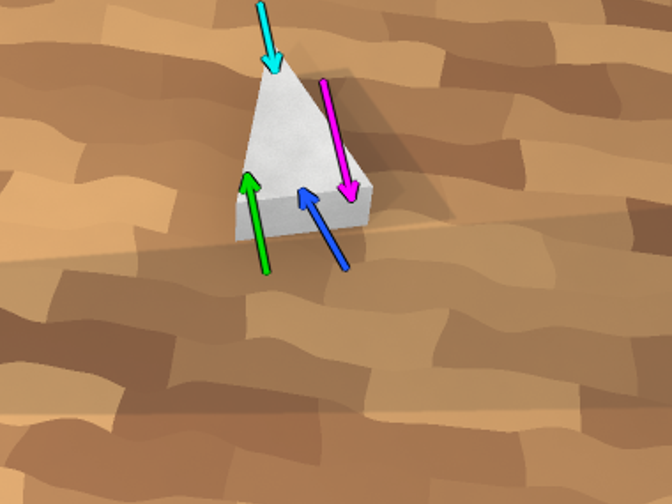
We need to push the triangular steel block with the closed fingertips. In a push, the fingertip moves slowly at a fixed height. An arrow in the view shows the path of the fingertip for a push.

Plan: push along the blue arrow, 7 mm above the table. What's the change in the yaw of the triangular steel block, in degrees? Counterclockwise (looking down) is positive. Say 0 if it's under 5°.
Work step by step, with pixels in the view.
The push goes from [345, 268] to [302, 191].
In the view, it goes mostly up.
The center of mass is at [291, 160]. Projected to the push's height, it's at [290, 170].
The push's line passes through the center of mass.
Pushing up, through the center of mass, slides it with almost no turn.
Answer: 0
